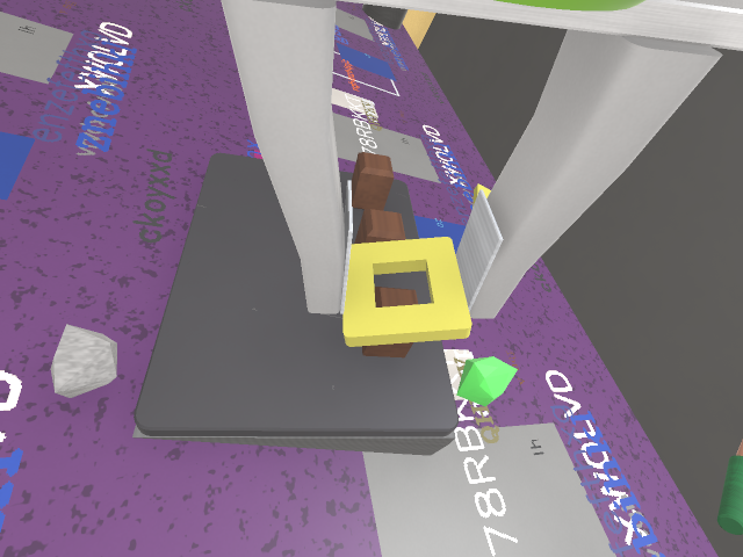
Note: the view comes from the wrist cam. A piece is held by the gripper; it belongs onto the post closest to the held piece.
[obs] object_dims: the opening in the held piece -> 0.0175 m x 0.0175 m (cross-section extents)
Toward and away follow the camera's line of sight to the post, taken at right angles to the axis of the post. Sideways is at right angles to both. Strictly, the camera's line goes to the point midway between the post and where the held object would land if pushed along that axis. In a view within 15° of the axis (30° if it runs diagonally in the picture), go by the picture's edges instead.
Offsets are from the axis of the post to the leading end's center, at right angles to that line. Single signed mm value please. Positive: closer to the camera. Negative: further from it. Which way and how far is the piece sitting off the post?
1.7
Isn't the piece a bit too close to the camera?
Yes
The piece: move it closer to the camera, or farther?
Farther
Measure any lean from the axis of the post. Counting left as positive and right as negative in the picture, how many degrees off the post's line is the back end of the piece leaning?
15.4°
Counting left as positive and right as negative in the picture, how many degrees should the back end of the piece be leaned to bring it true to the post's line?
-15.4°
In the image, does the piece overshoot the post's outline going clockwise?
Yes.
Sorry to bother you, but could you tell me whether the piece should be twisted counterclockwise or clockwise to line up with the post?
Counterclockwise
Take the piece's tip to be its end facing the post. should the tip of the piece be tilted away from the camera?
no
